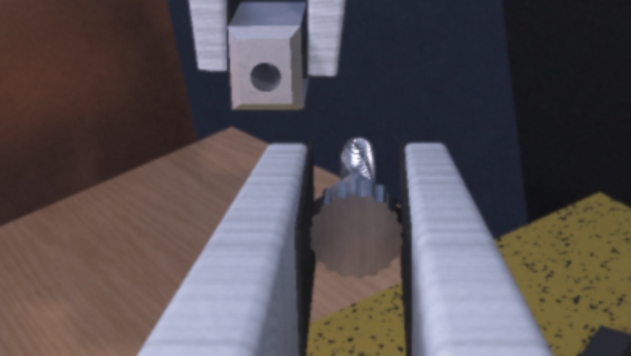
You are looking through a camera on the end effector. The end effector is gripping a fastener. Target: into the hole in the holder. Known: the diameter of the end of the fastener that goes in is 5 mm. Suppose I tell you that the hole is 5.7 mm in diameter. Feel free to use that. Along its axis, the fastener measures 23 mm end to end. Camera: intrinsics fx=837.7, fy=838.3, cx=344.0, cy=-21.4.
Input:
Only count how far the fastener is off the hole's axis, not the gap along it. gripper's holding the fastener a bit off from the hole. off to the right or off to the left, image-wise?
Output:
to the right
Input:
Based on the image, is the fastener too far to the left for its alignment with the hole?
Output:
No
